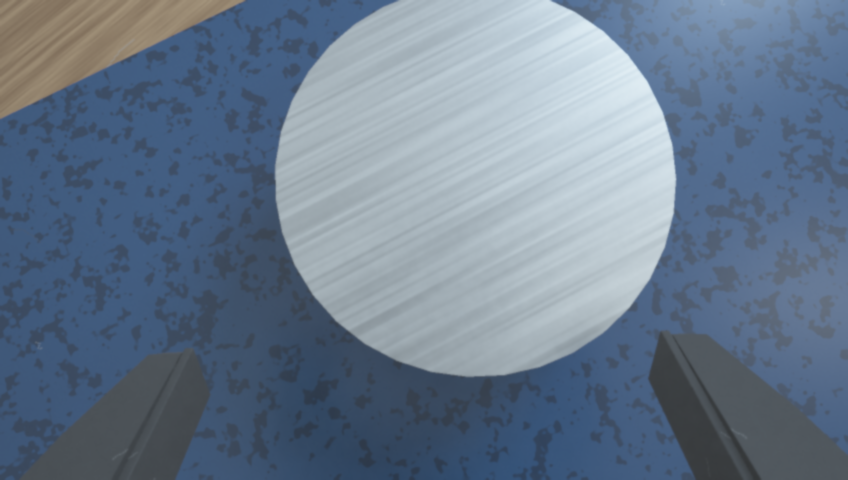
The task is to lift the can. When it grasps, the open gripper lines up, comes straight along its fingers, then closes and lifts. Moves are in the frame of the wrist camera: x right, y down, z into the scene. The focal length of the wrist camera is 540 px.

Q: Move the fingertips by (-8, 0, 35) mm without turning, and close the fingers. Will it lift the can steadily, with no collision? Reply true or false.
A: false

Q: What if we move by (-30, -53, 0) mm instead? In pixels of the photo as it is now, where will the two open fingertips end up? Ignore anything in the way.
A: (41, 86) and (489, 66)

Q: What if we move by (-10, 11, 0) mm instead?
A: (147, 428) and (596, 412)

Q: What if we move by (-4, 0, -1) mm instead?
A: (178, 372) and (633, 356)

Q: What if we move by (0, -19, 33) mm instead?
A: (257, 259) and (595, 246)

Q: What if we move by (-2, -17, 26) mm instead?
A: (240, 273) and (595, 259)

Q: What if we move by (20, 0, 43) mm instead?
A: (345, 331) and (660, 319)

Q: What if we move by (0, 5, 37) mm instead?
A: (262, 354) and (590, 342)
